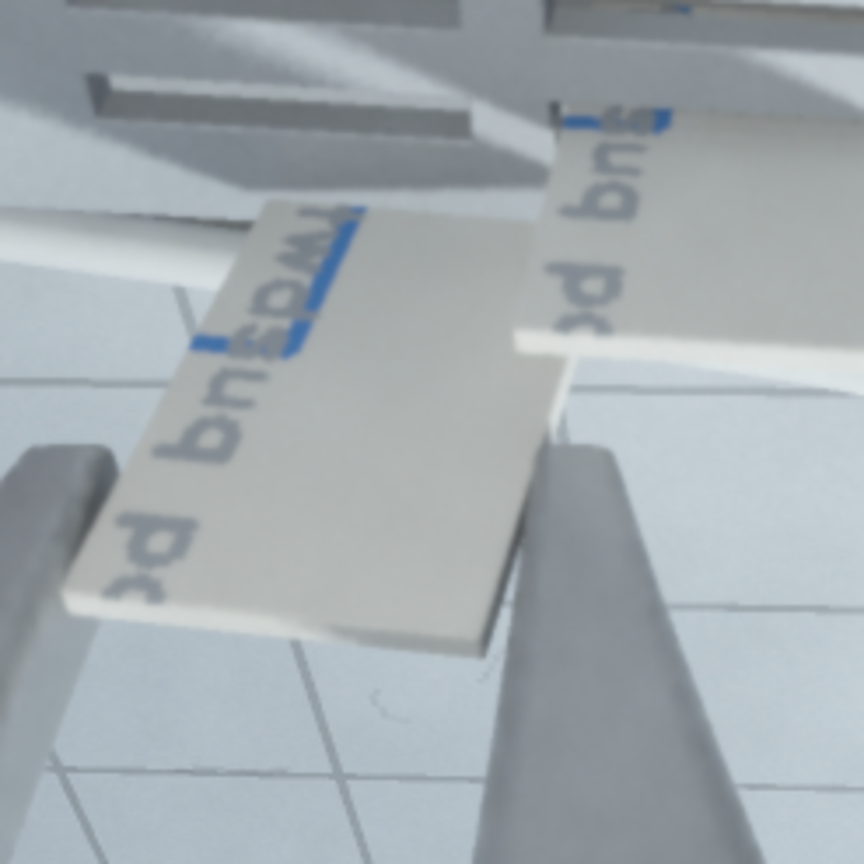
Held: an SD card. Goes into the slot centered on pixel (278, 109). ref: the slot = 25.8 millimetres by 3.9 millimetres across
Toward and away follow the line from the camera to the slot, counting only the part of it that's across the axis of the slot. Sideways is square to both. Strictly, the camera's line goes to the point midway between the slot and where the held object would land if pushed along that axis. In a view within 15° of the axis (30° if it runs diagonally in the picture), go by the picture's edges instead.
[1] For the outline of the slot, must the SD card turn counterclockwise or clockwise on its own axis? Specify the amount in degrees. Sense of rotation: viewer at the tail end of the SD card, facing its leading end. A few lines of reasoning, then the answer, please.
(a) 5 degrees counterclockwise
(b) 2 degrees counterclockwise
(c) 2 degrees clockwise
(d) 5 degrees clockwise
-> Across its leading end, its midline runs from (271, 207) to (610, 237)
Matched to the slot, that would run from (270, 202) to (611, 242)
So it's rolled about 2° counterclockwise
Final answer: c

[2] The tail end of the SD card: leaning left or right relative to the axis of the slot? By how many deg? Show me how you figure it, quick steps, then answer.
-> Leading end at (439, 222)
30 mm back along its center line: (283, 595)
If it were straight, that would be at (321, 599)
The difference has a component of 37.0 px left
At about 18.1 px/mm, that's 37.0 / 18.1 = 2.0 mm
Its tail end leans asin(2.0 / 30) = 4° that way, so its leading end points right
Final answer: 4 degrees left

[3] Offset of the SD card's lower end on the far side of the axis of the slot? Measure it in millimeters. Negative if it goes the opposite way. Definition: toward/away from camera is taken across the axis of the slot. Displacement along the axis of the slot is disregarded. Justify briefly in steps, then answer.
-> Leading end at (439, 222), slot at (278, 109)
Gap along the axis ≈ 2.3 mm
Pushed straight in, it lands at (446, 198)
Its miss has a component of 31.9 px to the far side
Scale that way ≈ 10.54 px/mm
Offset = 31.9 / 10.54 = 3.0 mm
Final answer: 3.0
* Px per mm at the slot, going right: 15.2
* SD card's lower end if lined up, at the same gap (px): (268, 132)
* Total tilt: 4 degrees
